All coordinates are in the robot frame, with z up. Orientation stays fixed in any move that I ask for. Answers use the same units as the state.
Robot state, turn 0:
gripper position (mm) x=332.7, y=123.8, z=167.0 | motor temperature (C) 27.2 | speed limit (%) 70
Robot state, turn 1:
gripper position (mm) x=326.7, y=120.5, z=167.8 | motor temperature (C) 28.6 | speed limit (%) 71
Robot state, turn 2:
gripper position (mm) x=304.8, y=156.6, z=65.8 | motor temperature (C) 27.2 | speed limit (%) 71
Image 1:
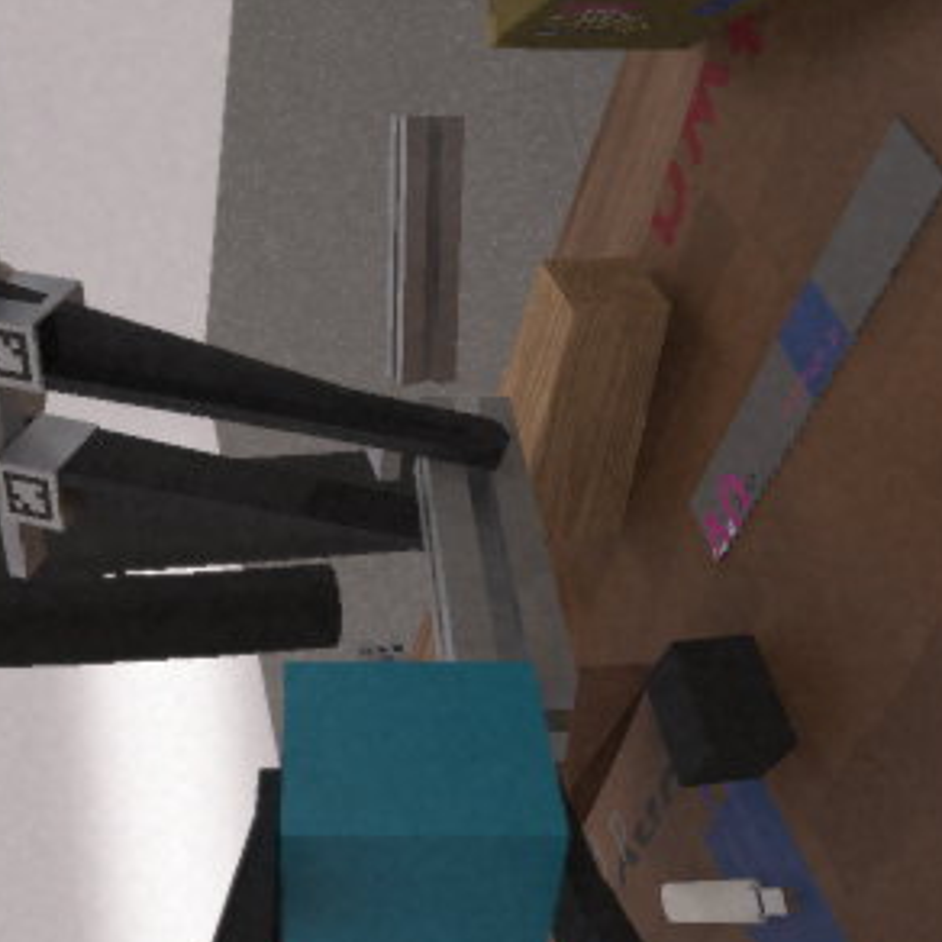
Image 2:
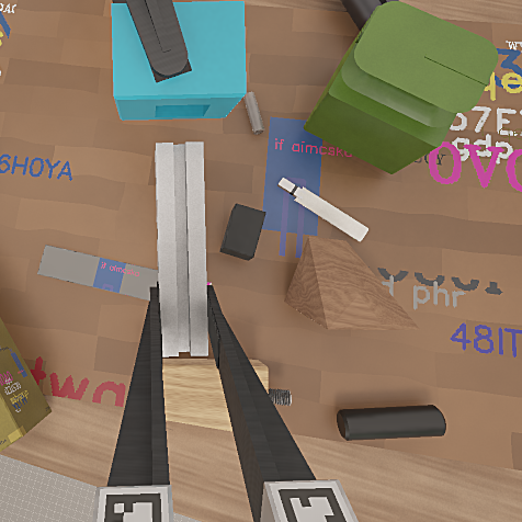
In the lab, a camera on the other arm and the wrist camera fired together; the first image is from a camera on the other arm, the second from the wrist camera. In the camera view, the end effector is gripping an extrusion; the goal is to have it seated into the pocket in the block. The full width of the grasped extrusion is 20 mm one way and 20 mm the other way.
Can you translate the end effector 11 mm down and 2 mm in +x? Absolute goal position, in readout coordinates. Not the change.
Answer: x=306.8, y=156.6, z=54.8
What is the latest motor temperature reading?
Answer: 27.2 C
